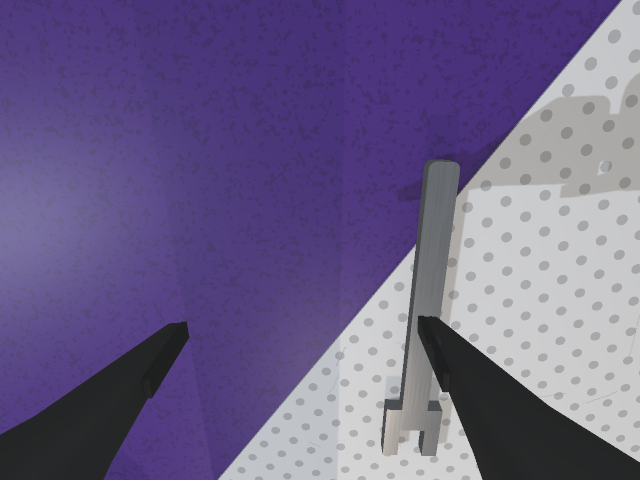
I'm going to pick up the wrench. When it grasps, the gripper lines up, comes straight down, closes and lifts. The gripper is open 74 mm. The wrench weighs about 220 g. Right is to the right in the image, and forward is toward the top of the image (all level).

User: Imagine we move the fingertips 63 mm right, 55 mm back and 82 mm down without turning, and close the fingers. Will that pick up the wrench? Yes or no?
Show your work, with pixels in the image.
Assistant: Open fingertips: [357, 338] and [488, 335]
Their height above the table: 5 mm
Way in: clear.
The fingers overlap it by 4 mm from their tips.
Width at the pads: 14 mm
Once gripped, the pads press on it head-on.
Weight: about 220 g
Center of mass: [421, 337], 1 mm horizontally from the middle of where it's gripped
The pads can hold that.
Answer: Yes

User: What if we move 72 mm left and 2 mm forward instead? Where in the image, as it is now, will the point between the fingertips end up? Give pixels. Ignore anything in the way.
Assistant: [79, 319]

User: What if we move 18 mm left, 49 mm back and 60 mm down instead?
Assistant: [274, 348]

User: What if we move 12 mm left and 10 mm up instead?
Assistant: [261, 344]

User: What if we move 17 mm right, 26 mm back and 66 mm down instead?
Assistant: [343, 302]

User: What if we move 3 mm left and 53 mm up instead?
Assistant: [270, 472]

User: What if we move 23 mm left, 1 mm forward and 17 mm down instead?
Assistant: [241, 298]

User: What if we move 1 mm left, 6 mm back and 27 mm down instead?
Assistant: [303, 303]

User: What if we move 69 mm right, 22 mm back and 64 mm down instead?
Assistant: [450, 298]
